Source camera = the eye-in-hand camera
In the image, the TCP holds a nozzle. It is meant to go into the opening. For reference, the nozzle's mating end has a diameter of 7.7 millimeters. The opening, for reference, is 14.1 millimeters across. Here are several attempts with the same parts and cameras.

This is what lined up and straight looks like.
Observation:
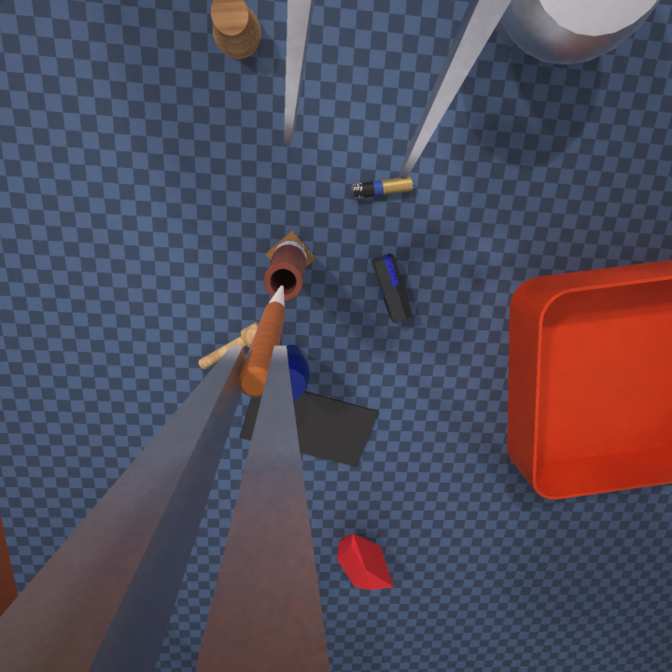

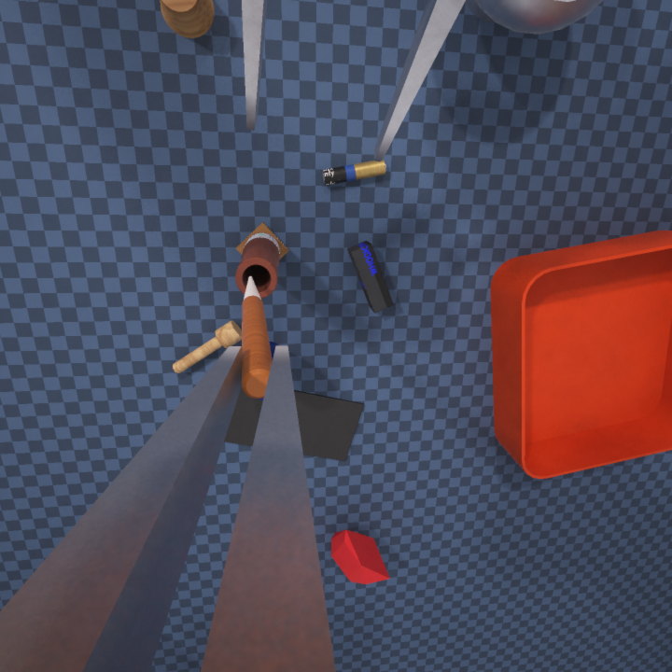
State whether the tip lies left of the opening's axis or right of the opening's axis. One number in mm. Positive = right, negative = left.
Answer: -3
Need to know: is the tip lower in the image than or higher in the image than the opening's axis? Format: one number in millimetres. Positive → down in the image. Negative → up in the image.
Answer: -1
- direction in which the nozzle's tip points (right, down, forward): [-0.20, -0.35, 0.92]

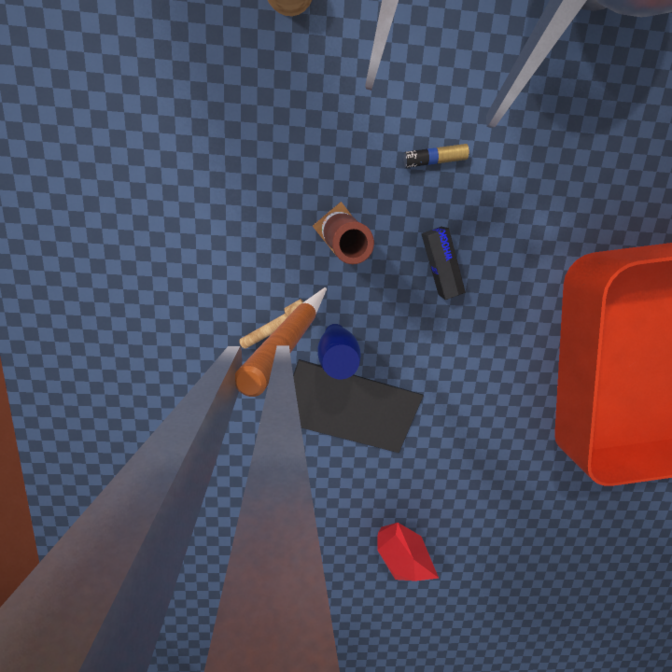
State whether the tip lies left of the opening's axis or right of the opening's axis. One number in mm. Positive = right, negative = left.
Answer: -14
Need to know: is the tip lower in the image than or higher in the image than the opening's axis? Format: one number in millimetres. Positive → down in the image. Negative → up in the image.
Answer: +22
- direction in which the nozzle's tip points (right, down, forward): [0.13, -0.30, 0.95]
